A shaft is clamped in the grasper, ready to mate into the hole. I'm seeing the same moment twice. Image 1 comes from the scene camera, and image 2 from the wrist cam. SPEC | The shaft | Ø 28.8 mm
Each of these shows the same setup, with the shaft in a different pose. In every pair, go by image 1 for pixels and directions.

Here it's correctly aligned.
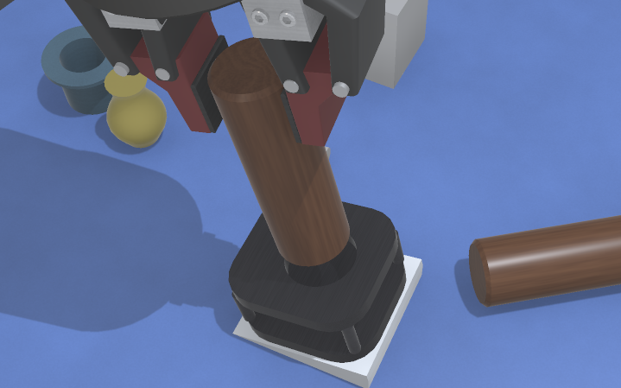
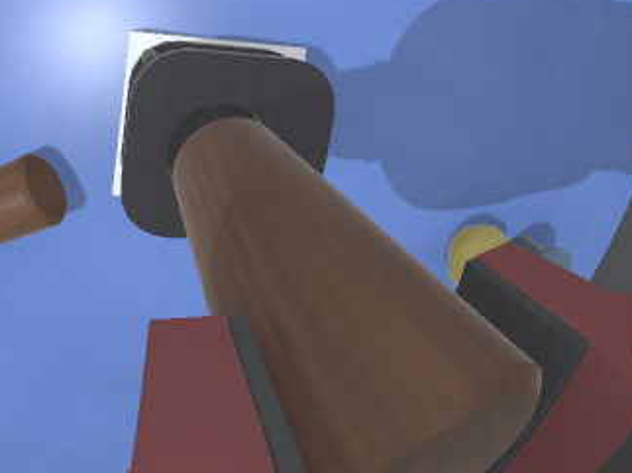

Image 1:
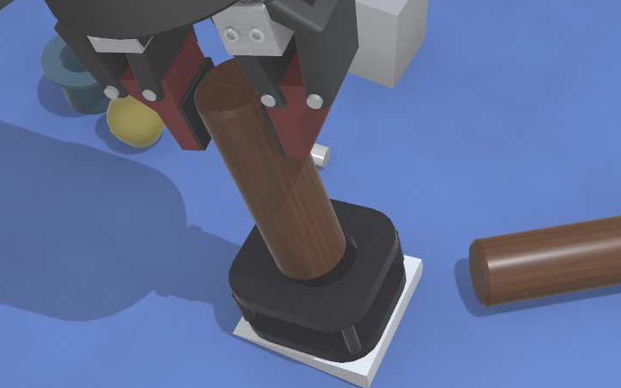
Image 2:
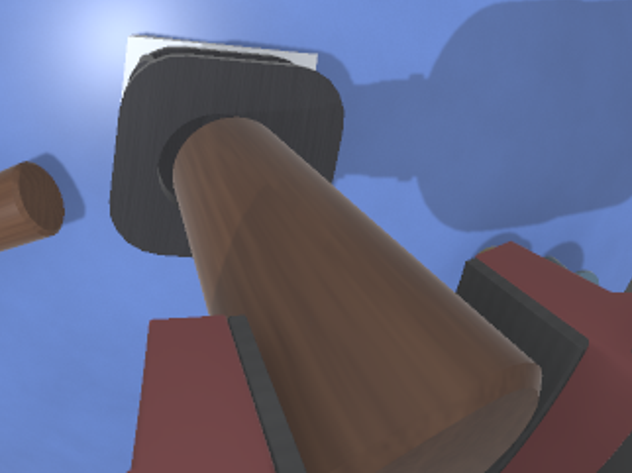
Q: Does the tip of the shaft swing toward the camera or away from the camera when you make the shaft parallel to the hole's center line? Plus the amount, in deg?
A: Away, 3.1°
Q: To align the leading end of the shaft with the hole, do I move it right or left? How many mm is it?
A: Right, 3 mm
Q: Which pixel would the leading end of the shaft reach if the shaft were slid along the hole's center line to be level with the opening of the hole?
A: x=312, y=255

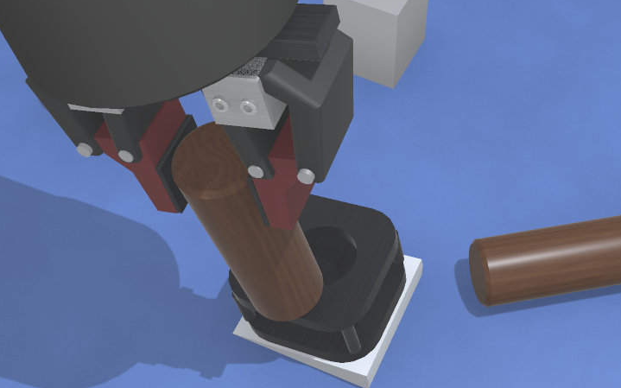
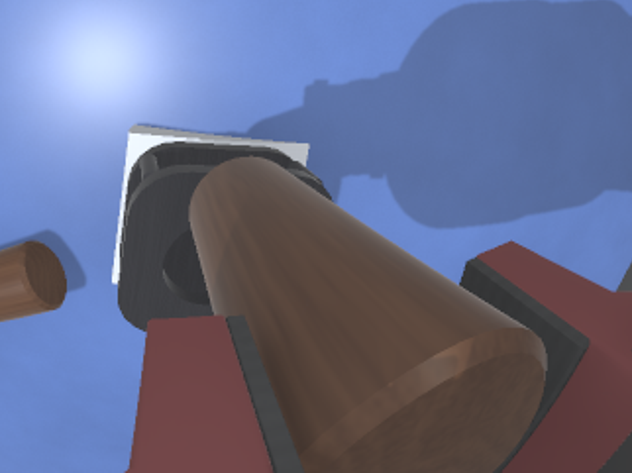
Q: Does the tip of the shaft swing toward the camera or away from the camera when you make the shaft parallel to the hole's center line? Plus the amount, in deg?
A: Toward, 6.9°
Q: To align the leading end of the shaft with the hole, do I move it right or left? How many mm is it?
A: Right, 17 mm
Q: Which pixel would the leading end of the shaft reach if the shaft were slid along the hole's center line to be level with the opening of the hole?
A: x=290, y=295

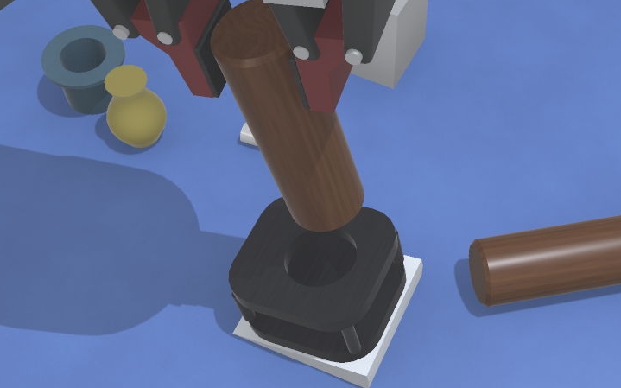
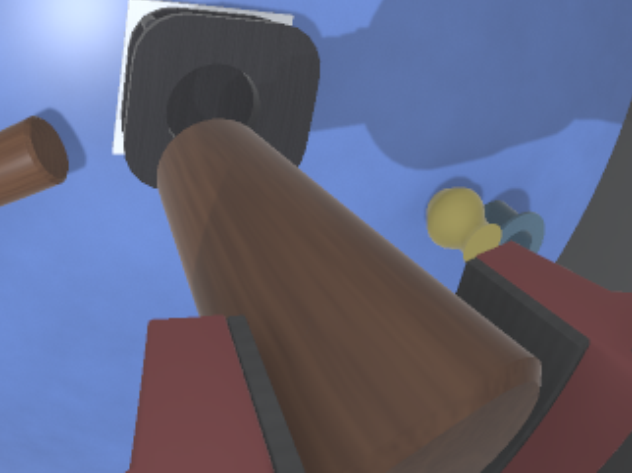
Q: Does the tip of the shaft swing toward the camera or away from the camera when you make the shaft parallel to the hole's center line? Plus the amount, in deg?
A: Toward, 2.6°
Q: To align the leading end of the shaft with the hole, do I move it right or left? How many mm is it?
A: Left, 9 mm
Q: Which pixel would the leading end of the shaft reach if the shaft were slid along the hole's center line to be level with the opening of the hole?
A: x=340, y=242

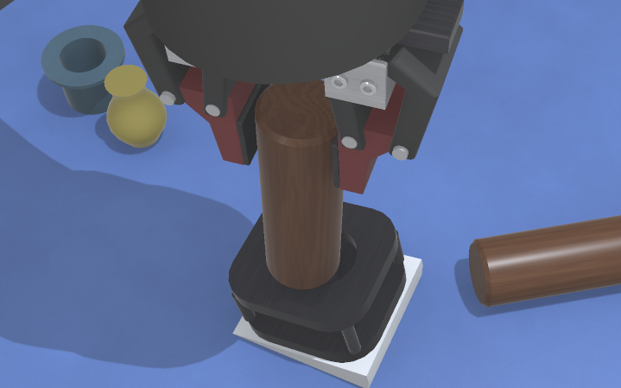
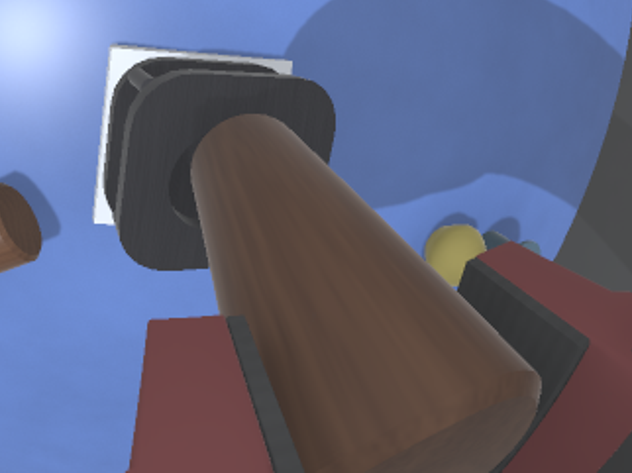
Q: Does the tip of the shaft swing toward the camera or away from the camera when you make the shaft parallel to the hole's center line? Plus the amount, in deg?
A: Toward, 8.2°
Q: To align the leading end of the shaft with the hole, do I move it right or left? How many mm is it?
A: Right, 7 mm
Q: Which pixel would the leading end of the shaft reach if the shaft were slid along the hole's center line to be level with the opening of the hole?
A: x=304, y=264

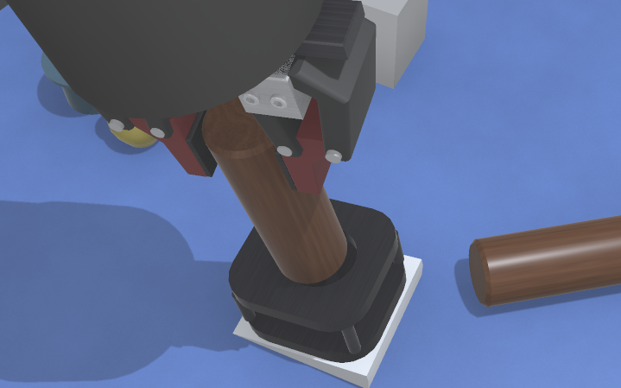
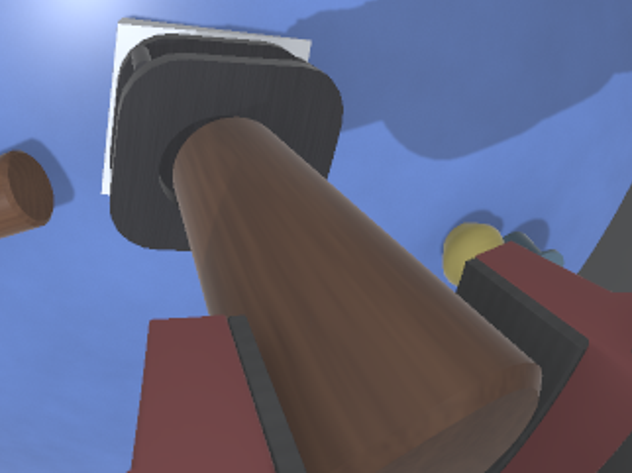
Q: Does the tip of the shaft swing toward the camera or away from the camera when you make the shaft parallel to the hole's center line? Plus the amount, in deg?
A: Toward, 6.8°
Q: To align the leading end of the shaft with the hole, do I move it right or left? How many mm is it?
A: Right, 2 mm
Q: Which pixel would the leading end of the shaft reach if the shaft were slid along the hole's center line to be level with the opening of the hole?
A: x=313, y=255
